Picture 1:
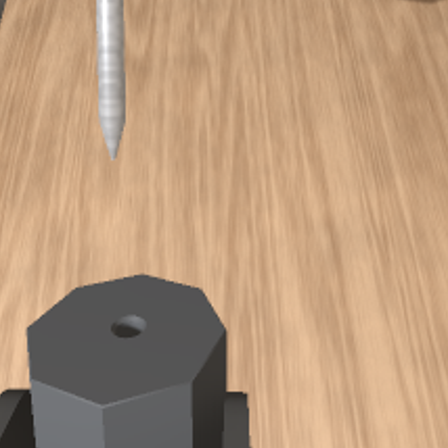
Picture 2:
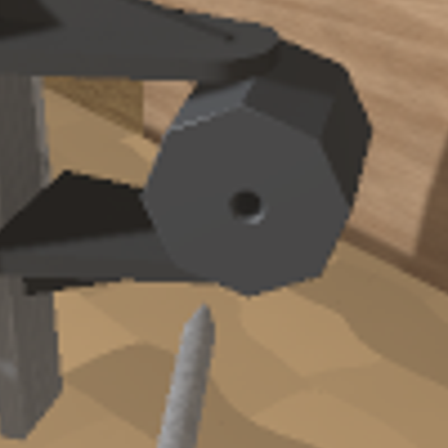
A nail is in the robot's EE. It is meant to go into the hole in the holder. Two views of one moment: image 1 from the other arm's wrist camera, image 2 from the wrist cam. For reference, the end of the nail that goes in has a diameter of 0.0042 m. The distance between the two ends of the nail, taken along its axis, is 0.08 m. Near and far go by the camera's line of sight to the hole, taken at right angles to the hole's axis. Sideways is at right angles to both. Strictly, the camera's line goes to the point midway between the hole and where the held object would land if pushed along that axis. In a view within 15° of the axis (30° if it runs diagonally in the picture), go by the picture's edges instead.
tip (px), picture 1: (113, 159)
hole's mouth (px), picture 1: (128, 326)
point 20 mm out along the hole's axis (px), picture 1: (122, 217)
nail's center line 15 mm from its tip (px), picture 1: (111, 65)
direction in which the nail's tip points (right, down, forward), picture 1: [0.01, 1.00, 0.09]
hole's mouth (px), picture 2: (247, 207)
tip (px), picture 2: (205, 304)
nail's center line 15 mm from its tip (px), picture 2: (191, 371)
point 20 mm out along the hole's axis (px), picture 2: (219, 273)
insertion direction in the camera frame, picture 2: [0.15, -0.35, 0.93]
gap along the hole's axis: 30 mm
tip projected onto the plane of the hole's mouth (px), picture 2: (249, 201)
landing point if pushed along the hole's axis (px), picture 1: (122, 325)
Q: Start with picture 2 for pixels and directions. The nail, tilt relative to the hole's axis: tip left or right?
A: left
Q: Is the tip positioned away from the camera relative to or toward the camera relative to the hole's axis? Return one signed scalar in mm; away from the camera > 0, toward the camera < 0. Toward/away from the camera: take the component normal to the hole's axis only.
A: -1
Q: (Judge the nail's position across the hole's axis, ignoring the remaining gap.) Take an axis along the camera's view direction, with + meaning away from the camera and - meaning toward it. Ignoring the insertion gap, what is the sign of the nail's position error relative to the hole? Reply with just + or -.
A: -
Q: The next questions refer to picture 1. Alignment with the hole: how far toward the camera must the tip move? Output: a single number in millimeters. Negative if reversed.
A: 1
